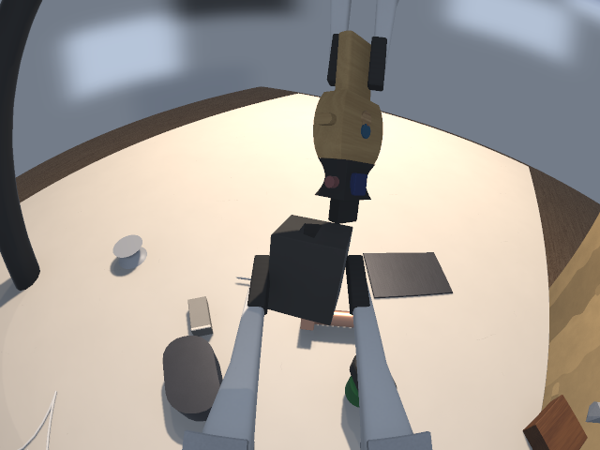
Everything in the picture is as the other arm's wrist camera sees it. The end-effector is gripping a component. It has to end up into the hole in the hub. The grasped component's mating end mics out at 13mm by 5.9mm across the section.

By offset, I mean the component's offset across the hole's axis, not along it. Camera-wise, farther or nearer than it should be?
Farther
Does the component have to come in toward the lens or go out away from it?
in
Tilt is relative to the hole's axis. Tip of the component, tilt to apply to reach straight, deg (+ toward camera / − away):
-10°
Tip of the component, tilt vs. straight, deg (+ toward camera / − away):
10°
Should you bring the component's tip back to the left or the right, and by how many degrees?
The left, 2°
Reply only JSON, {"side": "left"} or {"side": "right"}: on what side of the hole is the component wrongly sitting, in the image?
{"side": "right"}
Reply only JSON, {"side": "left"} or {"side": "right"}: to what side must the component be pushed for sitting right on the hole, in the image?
{"side": "left"}
